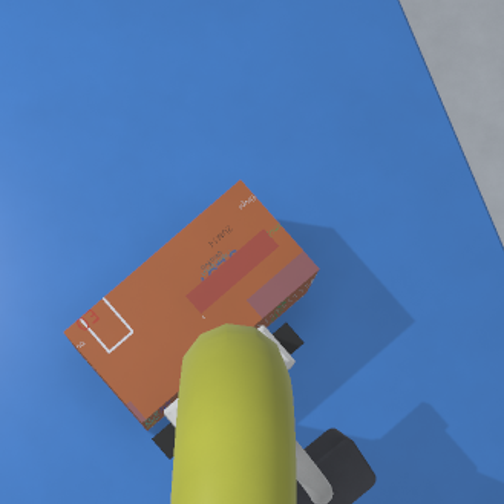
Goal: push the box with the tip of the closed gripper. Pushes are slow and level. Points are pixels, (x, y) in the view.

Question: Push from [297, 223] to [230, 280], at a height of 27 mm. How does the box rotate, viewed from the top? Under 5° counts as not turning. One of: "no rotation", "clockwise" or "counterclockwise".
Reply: no rotation
